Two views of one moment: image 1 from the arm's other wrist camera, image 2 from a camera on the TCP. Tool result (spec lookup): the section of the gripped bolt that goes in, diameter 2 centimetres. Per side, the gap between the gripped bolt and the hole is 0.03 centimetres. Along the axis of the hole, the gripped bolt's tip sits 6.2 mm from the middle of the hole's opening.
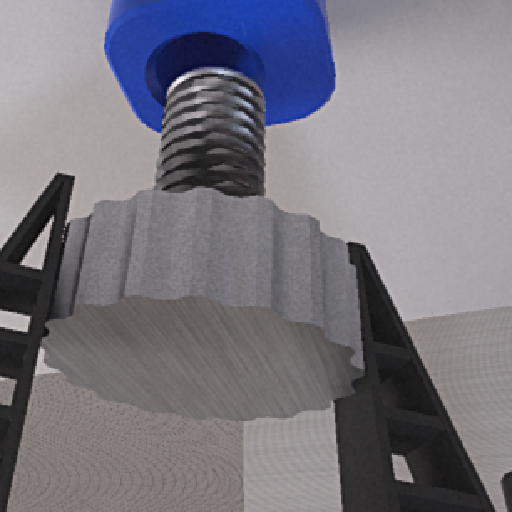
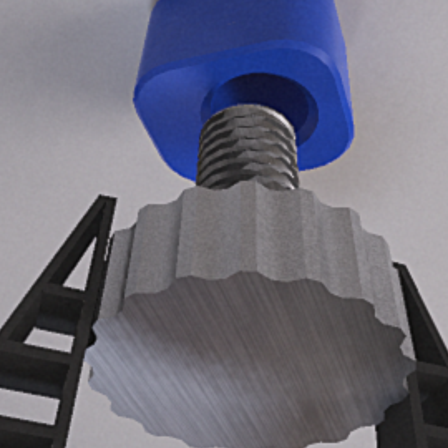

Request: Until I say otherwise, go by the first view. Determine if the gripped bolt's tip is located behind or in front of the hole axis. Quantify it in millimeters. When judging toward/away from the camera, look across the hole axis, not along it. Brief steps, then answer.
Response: The first view: tip at (215, 98), hole at (204, 78)
The second view: tip at (247, 138), hole at (259, 116)
Let g be the gap along the axis, d the offset away from the first view's camera, and s the offset to the right in the first view
s ≈ 2.3 mm
In the first view it looks 3.9 mm out along the axis: 0.68 g + 0.73 d - 0.01 s = 3.9
In the second view it looks 4.6 mm out along the axis: 0.7 g - 0.72 d - 0.01 s = 4.6
Solving: g = 6.2 mm, d = -0.4 mm
So: 0.4 mm in front

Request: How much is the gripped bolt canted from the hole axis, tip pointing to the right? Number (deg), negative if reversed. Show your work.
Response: Tip at (215, 98)
50 mm back along its center line: (197, 350)
If it were straight, that would be at (207, 338)
The difference has a component of 9.8 px to the left
At about 6.76 px/mm, that's 9.8 / 6.76 = 1.4 mm
Its rear end leans asin(1.4 / 50) = 2° that way, so its tip points to the right
So: 2

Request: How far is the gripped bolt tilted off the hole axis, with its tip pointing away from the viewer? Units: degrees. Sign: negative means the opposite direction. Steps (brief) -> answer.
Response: Tip at (215, 98)
50 mm back along its center line: (197, 350)
If it were straight, that would be at (207, 338)
The difference has a component of 13.7 px away from the viewer
At about 3.22 px/mm, that's 13.7 / 3.22 = 4.3 mm
Its rear end leans asin(4.3 / 50) = 5° that way, so its tip points toward the viewer
So: -5
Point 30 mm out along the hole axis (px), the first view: (199, 196)
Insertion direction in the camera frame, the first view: [0.08, -0.69, 0.71]
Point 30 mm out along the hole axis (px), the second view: (255, 233)
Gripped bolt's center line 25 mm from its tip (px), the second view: (246, 232)
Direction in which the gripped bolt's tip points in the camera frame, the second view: [0.05, -0.63, 0.77]
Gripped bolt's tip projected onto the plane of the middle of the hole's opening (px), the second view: (247, 117)
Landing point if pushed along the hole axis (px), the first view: (216, 77)

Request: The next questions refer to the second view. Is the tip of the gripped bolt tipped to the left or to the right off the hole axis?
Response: Left

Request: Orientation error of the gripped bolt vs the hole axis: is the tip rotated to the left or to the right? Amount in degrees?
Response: 2° left

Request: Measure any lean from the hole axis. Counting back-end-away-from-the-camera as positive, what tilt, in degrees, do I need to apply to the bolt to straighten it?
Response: 5 degrees

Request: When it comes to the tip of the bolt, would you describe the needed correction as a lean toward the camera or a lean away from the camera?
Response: Toward

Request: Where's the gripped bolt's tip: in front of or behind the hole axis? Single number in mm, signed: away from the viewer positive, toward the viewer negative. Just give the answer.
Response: 0.4
